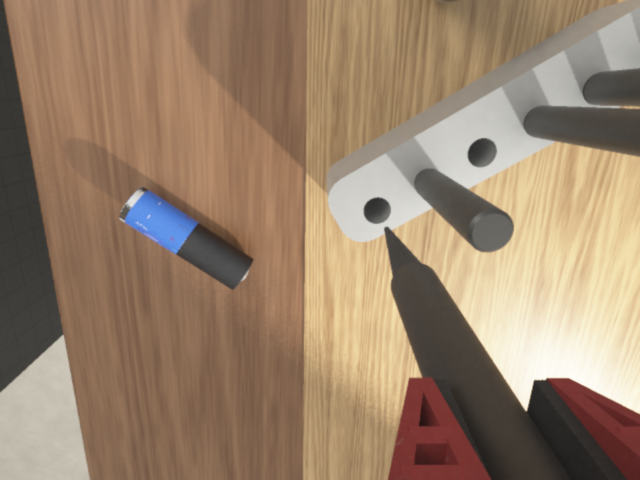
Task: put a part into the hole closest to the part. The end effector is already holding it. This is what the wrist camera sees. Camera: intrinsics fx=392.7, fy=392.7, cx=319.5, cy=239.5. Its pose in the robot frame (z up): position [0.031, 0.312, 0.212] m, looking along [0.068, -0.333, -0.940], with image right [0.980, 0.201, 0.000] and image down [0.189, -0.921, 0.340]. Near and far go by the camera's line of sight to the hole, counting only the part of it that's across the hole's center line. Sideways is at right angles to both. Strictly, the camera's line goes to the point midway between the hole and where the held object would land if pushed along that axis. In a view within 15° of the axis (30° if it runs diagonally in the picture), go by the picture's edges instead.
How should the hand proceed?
It's lined up and straight, so guide it straight in.

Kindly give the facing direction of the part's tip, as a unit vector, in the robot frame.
[0.01, 0.00, -1.00]

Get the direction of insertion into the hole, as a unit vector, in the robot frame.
[0.00, 0.00, -1.00]

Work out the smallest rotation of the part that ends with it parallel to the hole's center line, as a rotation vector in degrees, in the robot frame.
[0, 0, 0]
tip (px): (386, 228)
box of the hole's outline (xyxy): [363, 197, 391, 223]
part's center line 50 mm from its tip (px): (417, 290)
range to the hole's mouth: 17.3 cm
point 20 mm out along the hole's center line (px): (384, 224)
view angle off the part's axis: 20.2°
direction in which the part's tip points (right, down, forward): [0.01, -0.34, 0.94]
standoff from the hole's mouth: 26.0 mm
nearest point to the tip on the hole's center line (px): (386, 229)
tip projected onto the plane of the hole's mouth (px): (377, 210)
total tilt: 0.4°
